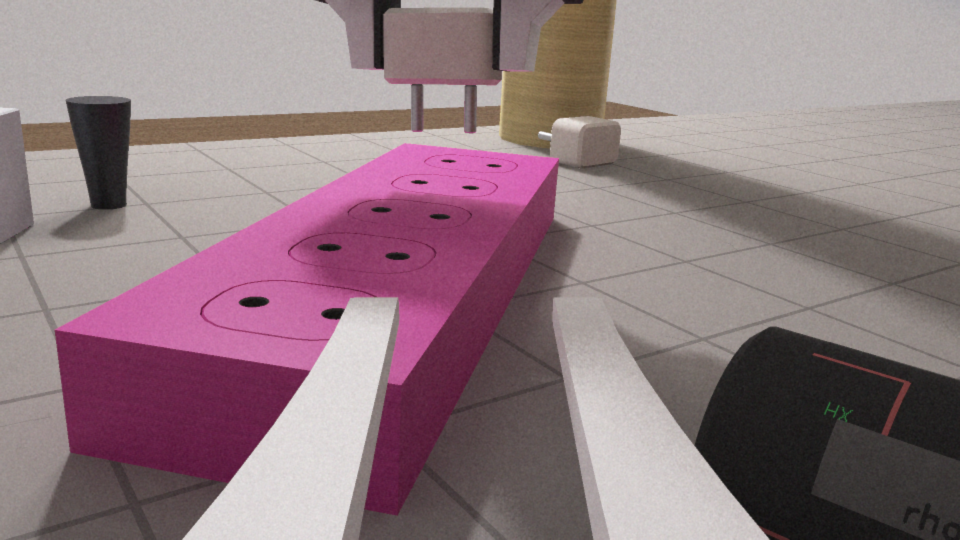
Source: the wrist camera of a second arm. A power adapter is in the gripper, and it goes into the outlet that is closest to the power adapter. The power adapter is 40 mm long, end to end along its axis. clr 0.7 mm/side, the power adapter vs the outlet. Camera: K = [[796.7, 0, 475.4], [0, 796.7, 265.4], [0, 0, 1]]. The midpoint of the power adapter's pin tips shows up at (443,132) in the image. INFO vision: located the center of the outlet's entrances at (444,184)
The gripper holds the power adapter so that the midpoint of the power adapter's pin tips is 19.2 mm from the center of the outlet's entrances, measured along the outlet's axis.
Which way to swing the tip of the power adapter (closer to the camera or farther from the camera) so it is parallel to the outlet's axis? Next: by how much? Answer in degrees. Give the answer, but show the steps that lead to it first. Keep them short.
If it were straight, the power adapter would be seen about 80° from end-on
It's seen about 87° from end-on
Its top leans 87 - 80 = 7° farther from the camera, so its tip points closer to the camera
So: Farther, 7°
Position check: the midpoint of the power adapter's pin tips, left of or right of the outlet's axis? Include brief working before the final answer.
Tip at (443,132), outlet at (444,184)
Gap along the axis ≈ 19.2 mm
Pushed straight in, it lands at (441,185)
Its miss has a component of 3.6 px left
Scale that way ≈ 2.8 px/mm
Offset = 3.6 / 2.8 = 1.3 mm
So: Left
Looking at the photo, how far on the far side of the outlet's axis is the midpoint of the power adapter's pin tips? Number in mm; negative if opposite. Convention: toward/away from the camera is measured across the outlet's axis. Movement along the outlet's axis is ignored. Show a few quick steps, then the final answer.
Tip at (443,132), outlet at (444,184)
Gap along the axis ≈ 19.2 mm
Pushed straight in, it lands at (441,185)
Its miss has a component of 1.2 px closer to the camera
Scale that way ≈ 0.65 px/mm
Offset = 1.2 / 0.65 = 1.8 mm
So: -1.8
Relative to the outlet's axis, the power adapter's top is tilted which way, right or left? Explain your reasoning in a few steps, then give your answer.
Tip at (443,132)
30 mm back along its center line: (444,43)
If it were straight, that would be at (447,43)
The difference has a component of 3.4 px left
At about 2.96 px/mm, that's 3.4 / 2.96 = 1.1 mm
Its top leans asin(1.1 / 30) = 2° that way, so its tip points right
So: Left
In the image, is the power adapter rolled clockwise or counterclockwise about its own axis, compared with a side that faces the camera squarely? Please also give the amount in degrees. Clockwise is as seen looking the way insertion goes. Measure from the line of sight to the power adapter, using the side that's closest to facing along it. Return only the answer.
Clockwise, 14°
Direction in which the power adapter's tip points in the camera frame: [-0.01, 0.98, 0.22]
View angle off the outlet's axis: 77°
